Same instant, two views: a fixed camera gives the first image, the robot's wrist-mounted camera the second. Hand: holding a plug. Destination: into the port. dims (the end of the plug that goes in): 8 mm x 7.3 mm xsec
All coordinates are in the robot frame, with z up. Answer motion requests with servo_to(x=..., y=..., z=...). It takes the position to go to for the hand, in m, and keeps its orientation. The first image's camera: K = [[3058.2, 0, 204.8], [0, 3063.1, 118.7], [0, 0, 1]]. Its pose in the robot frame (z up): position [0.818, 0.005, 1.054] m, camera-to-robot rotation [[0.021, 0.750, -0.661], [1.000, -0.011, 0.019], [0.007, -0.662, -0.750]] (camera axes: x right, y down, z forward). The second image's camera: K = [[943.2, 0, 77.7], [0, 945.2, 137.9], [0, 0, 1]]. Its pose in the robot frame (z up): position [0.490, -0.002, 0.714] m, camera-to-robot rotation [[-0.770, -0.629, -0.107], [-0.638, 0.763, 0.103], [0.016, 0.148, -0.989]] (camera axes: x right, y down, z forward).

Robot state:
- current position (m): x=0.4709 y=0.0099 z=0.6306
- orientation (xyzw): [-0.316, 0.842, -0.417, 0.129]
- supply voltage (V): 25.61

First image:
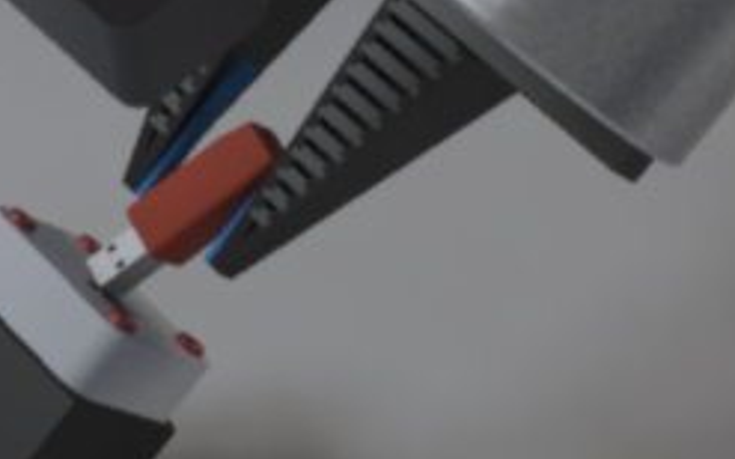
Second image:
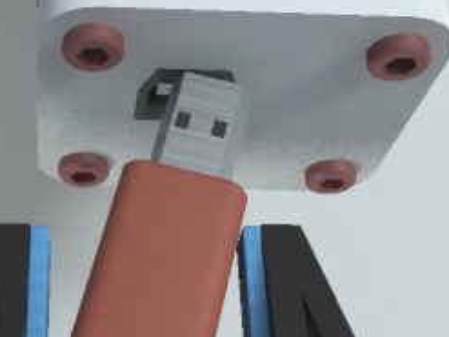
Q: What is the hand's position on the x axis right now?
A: 0.4709 m
